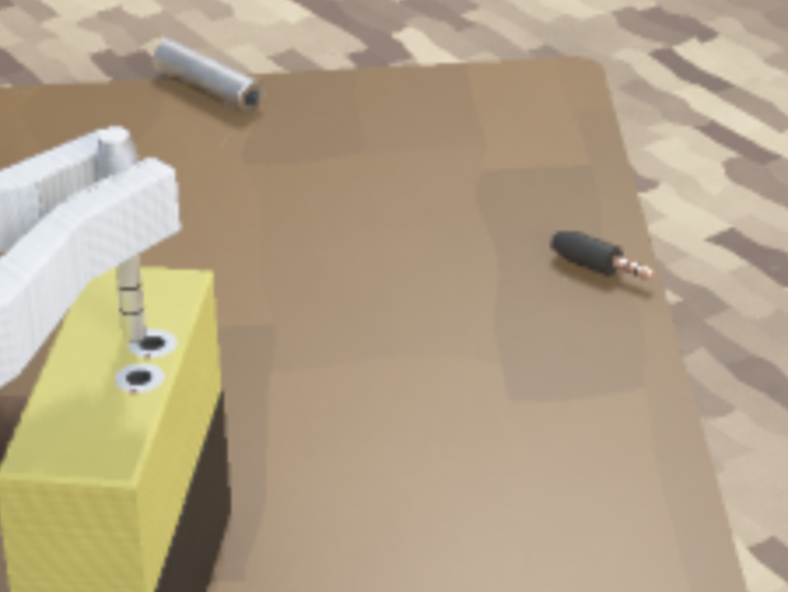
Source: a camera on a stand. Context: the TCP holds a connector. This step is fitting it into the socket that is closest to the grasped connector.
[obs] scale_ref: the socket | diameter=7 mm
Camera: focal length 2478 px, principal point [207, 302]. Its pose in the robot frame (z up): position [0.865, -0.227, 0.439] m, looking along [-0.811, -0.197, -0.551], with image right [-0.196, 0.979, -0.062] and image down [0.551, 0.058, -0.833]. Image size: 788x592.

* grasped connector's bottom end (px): [135, 338]
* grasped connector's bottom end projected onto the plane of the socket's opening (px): [135, 338]

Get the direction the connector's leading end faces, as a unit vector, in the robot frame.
[-0.01, 0.01, -1.00]

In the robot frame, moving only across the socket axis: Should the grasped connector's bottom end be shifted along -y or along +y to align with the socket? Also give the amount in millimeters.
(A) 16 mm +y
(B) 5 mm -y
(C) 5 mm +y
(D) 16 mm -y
C

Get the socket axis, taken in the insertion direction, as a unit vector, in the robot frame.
[0.00, 0.00, -1.00]

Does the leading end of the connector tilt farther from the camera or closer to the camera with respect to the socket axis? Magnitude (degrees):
0°
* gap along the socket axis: 0 mm
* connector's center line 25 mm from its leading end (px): [126, 256]
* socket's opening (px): [152, 343]

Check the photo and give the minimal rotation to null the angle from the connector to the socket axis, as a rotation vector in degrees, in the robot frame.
[0, 0, 0]
